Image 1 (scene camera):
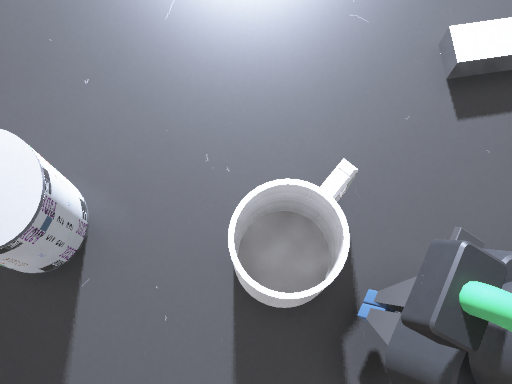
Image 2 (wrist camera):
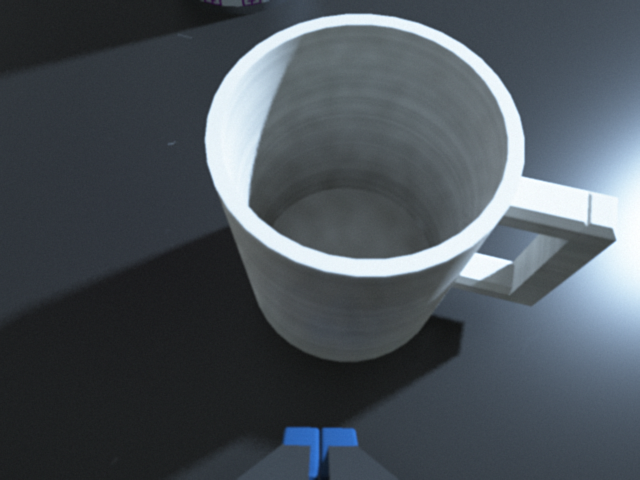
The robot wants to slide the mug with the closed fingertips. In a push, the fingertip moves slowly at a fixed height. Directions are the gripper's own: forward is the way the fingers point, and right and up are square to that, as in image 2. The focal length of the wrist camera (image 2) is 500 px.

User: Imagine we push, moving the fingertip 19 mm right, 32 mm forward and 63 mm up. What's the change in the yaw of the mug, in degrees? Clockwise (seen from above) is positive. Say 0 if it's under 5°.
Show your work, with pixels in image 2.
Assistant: The push goes from [319, 442] to [377, 215].
In image 2, it goes mostly up.
The center of mass is at [370, 228]. Projected to the push's height, it's at [368, 238].
The push's line passes through the center of mass.
Pushing up, through the center of mass, slides it with almost no turn.
Answer: 0
